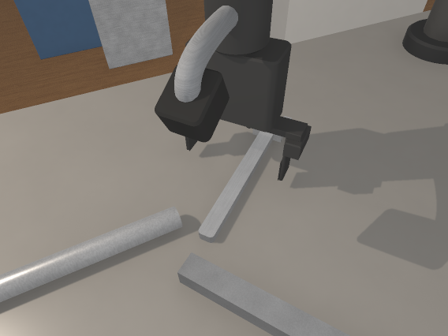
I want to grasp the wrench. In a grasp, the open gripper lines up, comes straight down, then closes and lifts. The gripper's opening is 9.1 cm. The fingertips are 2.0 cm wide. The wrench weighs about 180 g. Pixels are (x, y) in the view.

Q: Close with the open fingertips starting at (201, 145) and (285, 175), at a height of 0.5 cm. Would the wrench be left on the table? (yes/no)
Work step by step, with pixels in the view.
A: Way in: clear.
The fingers overlap it by 0.3 cm from their tips.
Width at the pads: 1.4 cm
Once gripped, the pads press on it head-on.
Weight: about 180 g
Center of mass: (249, 163), 0.1 cm horizontally from the middle of where it's gripped
The pads can hold that.
Answer: no
